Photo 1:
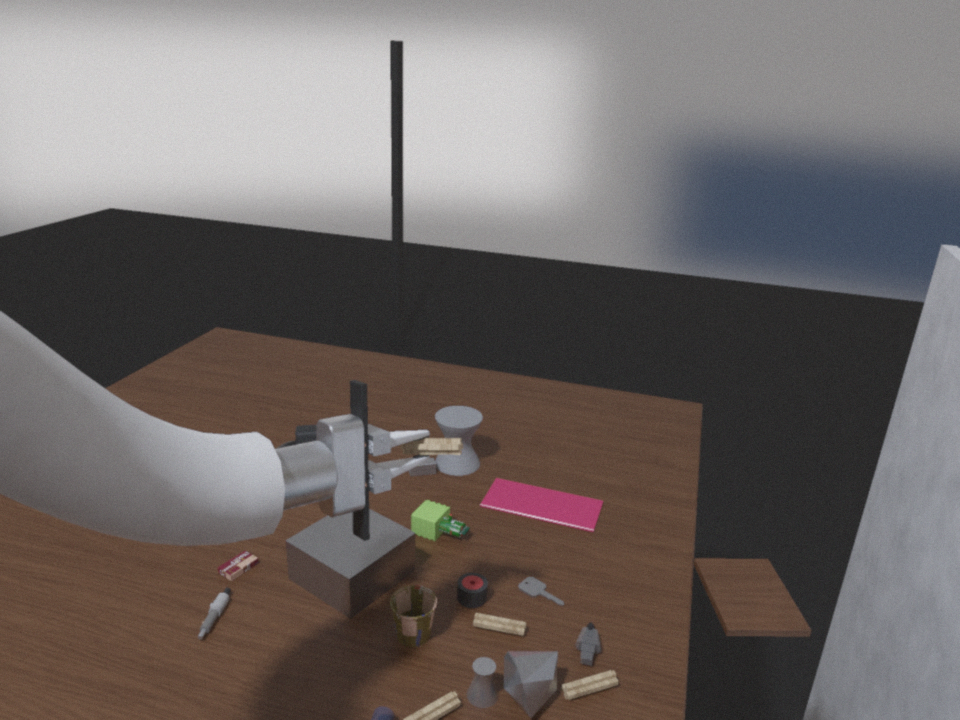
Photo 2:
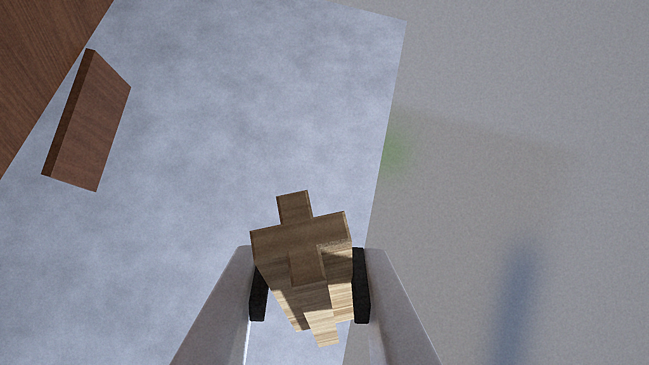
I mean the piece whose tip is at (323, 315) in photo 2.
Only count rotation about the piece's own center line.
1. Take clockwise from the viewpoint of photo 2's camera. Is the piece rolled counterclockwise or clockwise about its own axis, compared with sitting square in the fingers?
counterclockwise
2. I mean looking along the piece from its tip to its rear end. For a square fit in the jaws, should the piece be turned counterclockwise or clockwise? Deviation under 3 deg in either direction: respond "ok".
counterclockwise
